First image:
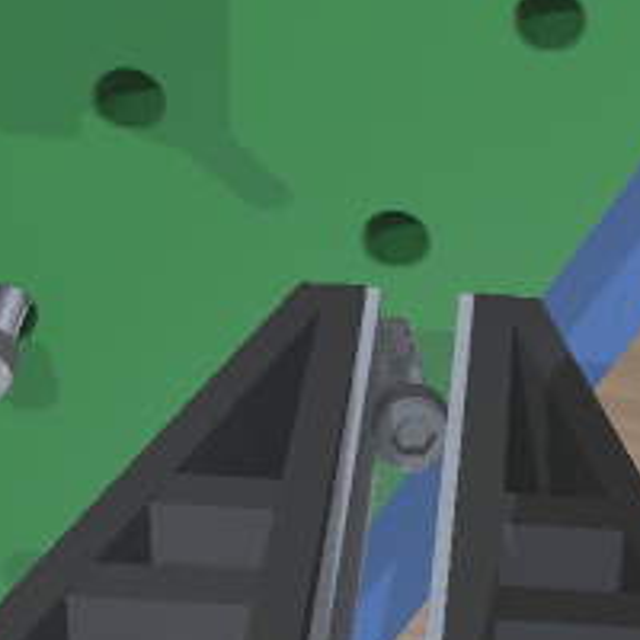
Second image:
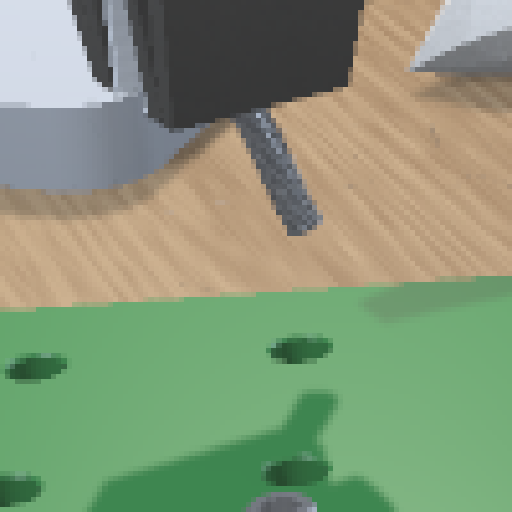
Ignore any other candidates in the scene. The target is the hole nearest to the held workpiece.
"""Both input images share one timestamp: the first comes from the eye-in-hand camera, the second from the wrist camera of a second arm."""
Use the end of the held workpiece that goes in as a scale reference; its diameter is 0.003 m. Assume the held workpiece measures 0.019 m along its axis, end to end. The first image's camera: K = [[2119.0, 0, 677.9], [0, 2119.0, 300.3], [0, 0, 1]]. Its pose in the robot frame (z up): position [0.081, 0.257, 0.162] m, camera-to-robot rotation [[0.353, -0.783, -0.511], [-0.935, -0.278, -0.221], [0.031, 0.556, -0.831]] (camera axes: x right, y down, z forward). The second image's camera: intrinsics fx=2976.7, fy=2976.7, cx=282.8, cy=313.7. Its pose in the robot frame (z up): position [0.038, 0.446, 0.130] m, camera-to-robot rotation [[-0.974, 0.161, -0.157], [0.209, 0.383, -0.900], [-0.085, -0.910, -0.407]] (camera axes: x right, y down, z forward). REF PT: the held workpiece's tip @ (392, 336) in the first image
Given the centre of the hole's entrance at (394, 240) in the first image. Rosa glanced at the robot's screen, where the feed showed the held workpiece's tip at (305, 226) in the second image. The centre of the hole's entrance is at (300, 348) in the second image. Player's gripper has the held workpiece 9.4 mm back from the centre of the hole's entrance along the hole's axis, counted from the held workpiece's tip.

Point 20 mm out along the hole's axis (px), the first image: (368, 412)
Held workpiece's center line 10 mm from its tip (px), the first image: (402, 385)
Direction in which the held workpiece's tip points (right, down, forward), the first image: [-0.19, -0.28, 0.94]
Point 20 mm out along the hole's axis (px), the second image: (277, 101)
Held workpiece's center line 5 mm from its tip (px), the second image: (277, 170)
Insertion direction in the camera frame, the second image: [0.08, 0.91, 0.41]
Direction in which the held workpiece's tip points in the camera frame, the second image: [0.41, 0.83, 0.39]
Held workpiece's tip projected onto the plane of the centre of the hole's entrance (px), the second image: (315, 340)
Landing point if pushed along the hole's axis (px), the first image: (403, 260)

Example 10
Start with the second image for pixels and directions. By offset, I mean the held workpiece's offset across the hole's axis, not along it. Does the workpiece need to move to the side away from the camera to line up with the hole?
No

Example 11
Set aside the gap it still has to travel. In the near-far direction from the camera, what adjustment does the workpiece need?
Move it nearer the camera.

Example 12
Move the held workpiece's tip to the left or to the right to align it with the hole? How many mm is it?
1.2 mm left

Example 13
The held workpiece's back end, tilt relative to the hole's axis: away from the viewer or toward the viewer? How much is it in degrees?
1 deg toward

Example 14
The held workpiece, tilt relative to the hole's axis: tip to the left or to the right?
Right

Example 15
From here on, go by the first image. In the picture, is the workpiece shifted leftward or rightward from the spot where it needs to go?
It's shifted rightward.

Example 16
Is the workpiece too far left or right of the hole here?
right
